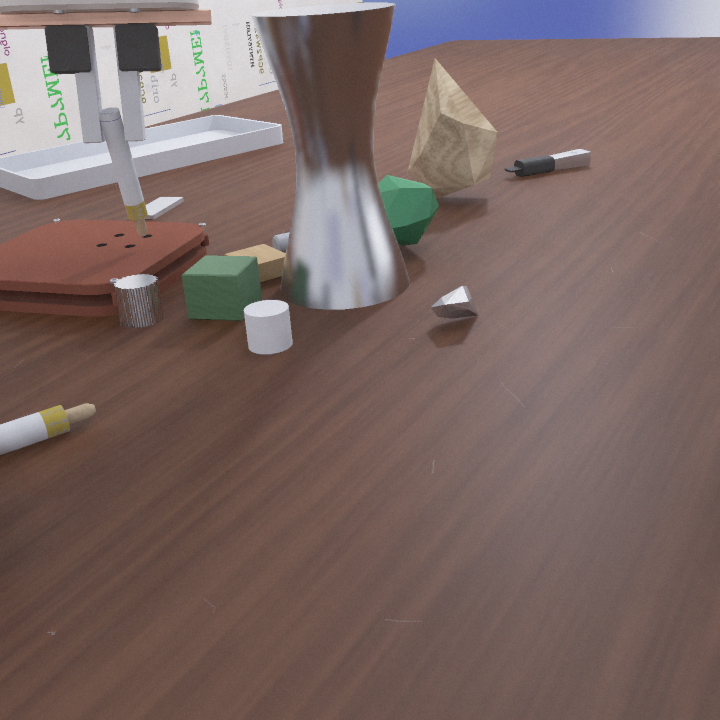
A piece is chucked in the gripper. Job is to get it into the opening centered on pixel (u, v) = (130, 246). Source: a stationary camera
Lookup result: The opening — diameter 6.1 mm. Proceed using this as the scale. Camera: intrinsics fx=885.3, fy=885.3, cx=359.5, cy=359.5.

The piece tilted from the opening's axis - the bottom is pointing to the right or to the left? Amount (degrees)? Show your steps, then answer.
Bottom at (143, 235)
50 mm back along its center line: (118, 146)
If it were straight, that would be at (126, 140)
The difference has a component of 9.2 px to the left
At about 2.02 px/mm, that's 9.2 / 2.02 = 4.6 mm
Its top leans asin(4.6 / 50) = 5° that way, so its bottom points to the right
So: right, 5°
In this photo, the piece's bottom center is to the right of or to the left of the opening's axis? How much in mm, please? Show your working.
Bottom at (143, 235), opening at (130, 246)
Gap along the axis ≈ 6.9 mm
Pushed straight in, it lands at (145, 247)
Its miss has a component of 15.0 px to the right
Scale that way ≈ 1.89 px/mm
Offset = 15.0 / 1.89 = 7.9 mm
So: right, 7.9 mm
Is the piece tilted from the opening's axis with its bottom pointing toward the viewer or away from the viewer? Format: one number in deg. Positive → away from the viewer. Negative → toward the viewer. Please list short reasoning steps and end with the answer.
If it were straight, the piece would be seen about 74° from end-on
It's seen about 65° from end-on
Its top leans 74 - 65 = 9° toward the viewer, so its bottom points away from the viewer
So: 9
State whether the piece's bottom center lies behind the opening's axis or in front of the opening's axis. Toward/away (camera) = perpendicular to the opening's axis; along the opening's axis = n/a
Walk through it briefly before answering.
Bottom at (143, 235), opening at (130, 246)
Gap along the axis ≈ 6.9 mm
Pushed straight in, it lands at (145, 247)
Its miss has a component of 3.4 px toward the viewer
Scale that way ≈ 0.52 px/mm
Offset = 3.4 / 0.52 = 6.5 mm
So: in front
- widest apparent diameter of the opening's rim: 11 px
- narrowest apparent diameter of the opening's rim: 3 px
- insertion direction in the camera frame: [0.07, 0.90, 0.42]
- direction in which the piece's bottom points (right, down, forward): [0.11, 0.81, 0.58]
